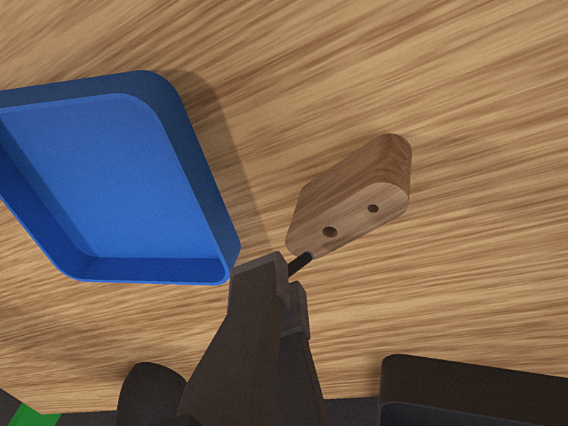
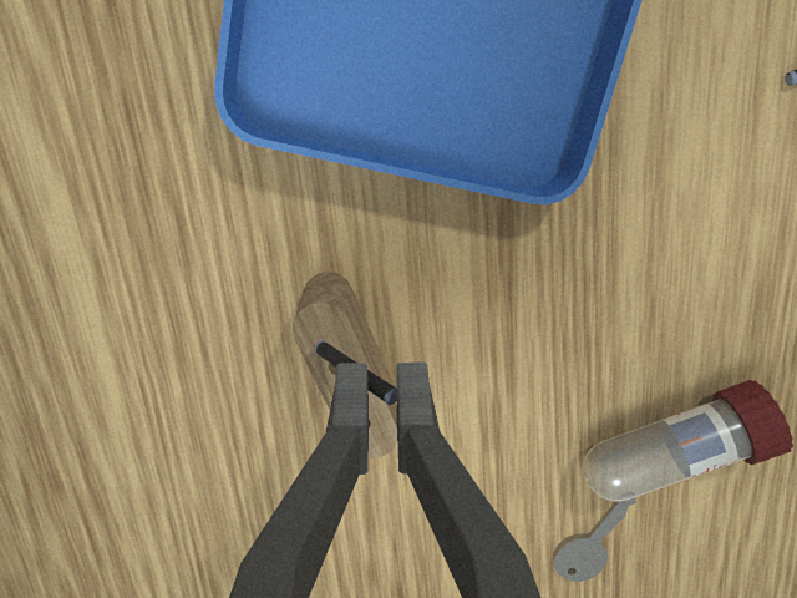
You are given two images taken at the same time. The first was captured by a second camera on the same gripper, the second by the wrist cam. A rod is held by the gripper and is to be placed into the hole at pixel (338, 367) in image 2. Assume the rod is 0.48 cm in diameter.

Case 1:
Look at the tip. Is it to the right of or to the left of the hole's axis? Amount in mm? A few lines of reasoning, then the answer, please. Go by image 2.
Tip at x=320, y=347, hole at x=338, y=367
Gap along the axis ≈ 7.1 mm
Pushed straight in, it lands at x=322, y=338
Its miss has a component of 20.0 px to the left
Scale that way ≈ 3.01 px/mm
Offset = 20.0 / 3.01 = 6.6 mm
Final answer: 6.6 mm left
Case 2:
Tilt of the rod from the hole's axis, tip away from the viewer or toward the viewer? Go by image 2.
away
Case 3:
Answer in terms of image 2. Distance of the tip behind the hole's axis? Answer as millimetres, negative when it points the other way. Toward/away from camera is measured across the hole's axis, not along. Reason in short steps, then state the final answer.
Image 2: tip at x=320, y=347, hole at x=338, y=367
Image 1: tip at x=308, y=256, hole at x=330, y=232
Let g be the gap along the axis, d the offset away from image 2's camera, and s the offset to the right in image 2
s ≈ -6.6 mm
In image 2 it looks -5.8 mm out along the axis: 0.44 g + 0.9 d + 0.03 s = -5.8
In image 1 it looks 11.9 mm out along the axis: 0.71 g - 0.25 d - 0.65 s = 11.9
Solving: g = 7.3 mm, d = -9.8 mm
Final answer: -9.8
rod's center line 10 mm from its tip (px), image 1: x=298, y=263
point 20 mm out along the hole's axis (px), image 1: x=321, y=267
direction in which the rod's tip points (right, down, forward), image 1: [0.46, -0.22, 0.86]
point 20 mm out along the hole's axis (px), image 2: x=334, y=396
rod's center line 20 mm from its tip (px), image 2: x=350, y=367
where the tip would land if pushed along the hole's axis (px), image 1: x=311, y=244
